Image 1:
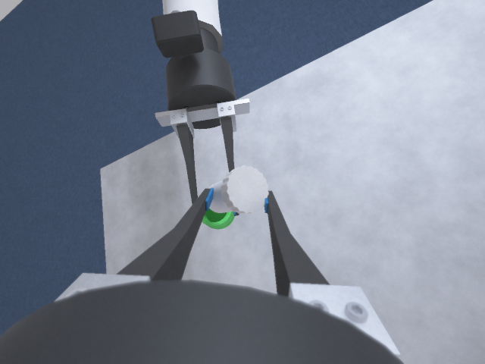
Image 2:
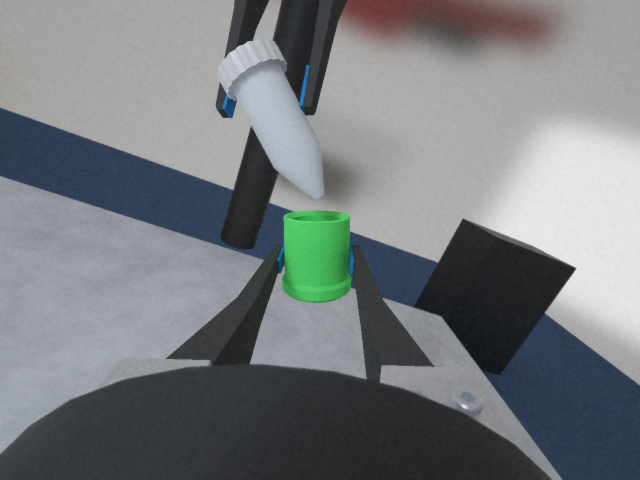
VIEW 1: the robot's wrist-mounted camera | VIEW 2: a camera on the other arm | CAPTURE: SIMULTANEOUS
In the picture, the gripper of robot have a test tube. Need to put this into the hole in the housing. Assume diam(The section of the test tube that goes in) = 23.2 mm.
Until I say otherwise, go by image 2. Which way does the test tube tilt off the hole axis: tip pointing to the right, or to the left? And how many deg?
right, 28°
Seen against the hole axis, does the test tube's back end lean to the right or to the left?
left
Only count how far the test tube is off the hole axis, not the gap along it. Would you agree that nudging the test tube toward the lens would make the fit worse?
Yes
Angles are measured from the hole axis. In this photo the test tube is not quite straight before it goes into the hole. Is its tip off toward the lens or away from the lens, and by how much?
Toward the lens, 8°
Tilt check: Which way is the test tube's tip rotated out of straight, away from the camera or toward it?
The tip is rotated 8° toward the camera.
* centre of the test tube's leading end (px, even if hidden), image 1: (210, 200)
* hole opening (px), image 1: (213, 207)
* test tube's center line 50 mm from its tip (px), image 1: (237, 192)
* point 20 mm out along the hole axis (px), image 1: (210, 204)
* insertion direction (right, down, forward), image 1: [0.01, 0.23, 0.97]
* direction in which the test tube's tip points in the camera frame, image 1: [-0.48, 0.18, 0.86]
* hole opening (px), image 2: (317, 215)
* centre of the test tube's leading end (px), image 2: (319, 197)
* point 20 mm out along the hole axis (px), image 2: (317, 172)
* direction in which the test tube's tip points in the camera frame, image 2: [0.47, 0.88, 0.11]
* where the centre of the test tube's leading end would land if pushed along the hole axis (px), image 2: (318, 217)
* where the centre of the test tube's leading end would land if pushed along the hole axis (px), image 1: (211, 202)
